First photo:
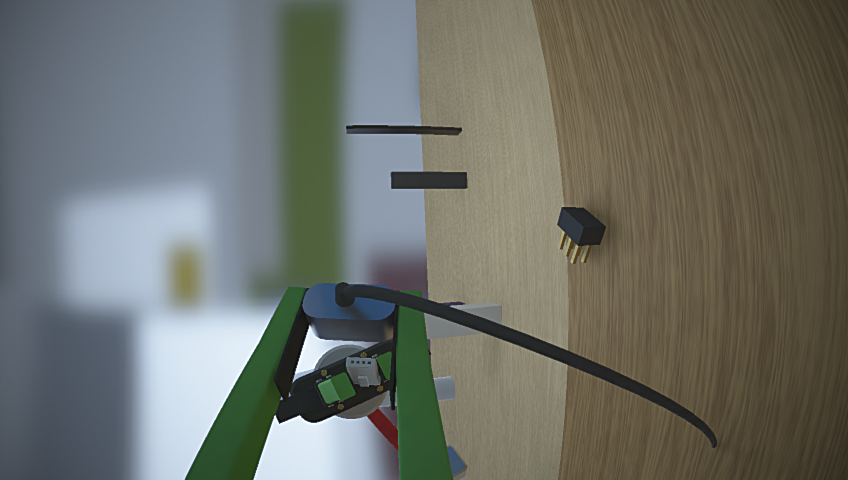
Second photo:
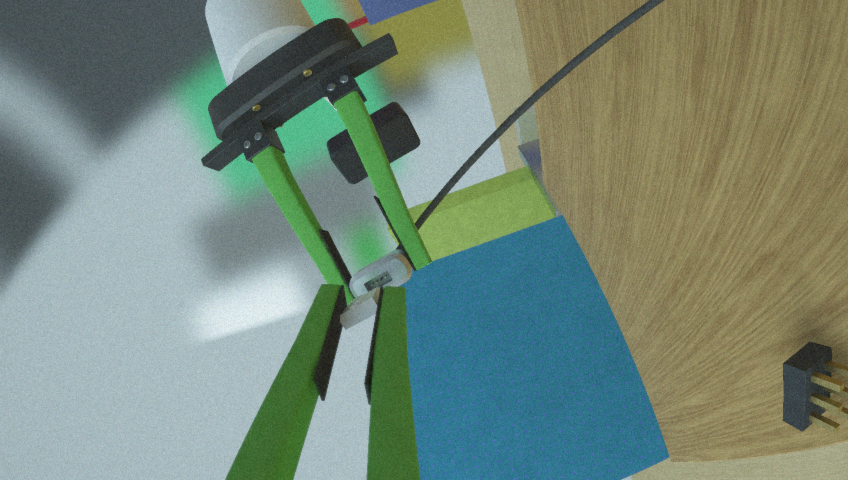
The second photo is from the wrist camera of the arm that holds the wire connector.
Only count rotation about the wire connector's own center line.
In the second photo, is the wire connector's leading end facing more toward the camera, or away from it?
away

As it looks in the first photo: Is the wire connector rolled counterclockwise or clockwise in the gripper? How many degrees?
clockwise, 31°

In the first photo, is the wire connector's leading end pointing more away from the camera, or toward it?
toward
